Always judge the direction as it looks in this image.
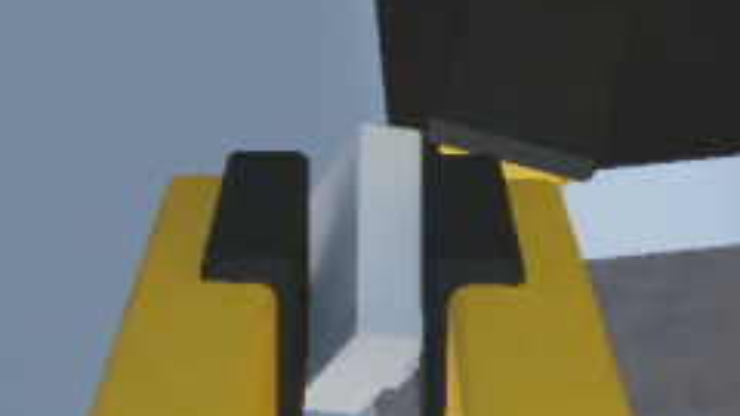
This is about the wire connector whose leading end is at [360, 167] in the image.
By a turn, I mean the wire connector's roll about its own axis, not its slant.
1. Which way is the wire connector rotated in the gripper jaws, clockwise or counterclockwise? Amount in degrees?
16.5° clockwise
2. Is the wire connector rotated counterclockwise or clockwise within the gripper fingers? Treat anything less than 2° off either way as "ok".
clockwise
